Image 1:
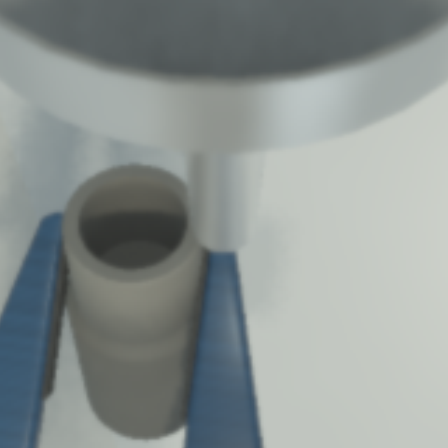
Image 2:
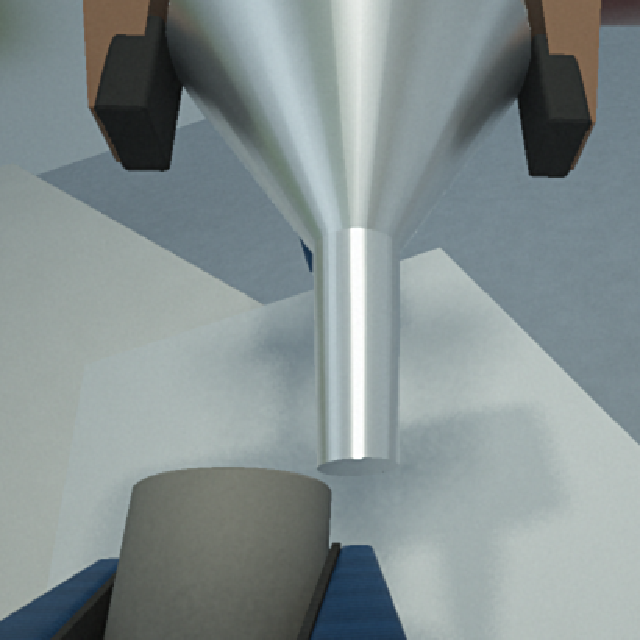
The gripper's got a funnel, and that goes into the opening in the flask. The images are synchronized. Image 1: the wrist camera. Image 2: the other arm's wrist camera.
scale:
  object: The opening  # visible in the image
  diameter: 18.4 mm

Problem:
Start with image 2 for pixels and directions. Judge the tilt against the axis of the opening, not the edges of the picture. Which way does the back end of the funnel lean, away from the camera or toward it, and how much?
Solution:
Toward the camera, 2 degrees.
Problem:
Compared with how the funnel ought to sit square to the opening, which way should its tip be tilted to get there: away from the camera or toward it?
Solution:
Toward it
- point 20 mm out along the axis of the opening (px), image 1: (126, 153)
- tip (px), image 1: (224, 224)
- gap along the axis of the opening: 0.2 cm
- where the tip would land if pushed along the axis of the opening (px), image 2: (357, 484)
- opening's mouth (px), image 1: (132, 221)
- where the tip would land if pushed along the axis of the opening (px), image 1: (223, 231)
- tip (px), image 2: (358, 467)
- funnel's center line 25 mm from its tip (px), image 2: (357, 294)
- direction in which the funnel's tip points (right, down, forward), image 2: [0.08, 0.88, -0.47]
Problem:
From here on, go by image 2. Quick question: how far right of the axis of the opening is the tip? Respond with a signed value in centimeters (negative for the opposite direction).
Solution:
1.5
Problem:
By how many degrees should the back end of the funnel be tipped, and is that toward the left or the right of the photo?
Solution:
2°, toward the right.
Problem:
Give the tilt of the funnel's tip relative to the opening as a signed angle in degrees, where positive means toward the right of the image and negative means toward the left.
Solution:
+2°
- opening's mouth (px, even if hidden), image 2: (235, 490)
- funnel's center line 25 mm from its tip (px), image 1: (224, 140)
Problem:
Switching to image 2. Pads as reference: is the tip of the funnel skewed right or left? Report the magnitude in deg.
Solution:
0°
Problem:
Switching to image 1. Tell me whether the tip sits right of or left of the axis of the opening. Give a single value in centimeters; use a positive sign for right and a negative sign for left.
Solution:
1.5
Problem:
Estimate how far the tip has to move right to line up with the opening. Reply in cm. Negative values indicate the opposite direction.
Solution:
-1.5
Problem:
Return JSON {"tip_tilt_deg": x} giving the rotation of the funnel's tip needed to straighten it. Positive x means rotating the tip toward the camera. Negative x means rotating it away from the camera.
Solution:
{"tip_tilt_deg": 2}
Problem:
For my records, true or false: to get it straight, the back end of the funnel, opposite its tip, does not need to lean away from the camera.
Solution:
False
